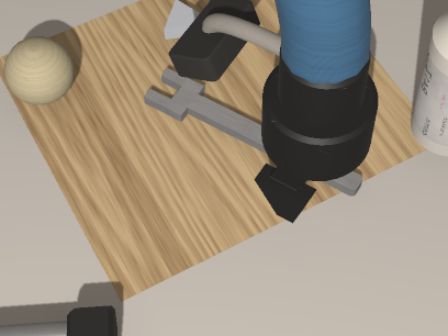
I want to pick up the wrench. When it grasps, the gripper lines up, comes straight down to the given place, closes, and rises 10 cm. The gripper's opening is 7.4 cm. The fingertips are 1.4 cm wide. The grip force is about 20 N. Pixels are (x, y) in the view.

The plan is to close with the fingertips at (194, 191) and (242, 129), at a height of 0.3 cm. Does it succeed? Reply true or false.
false
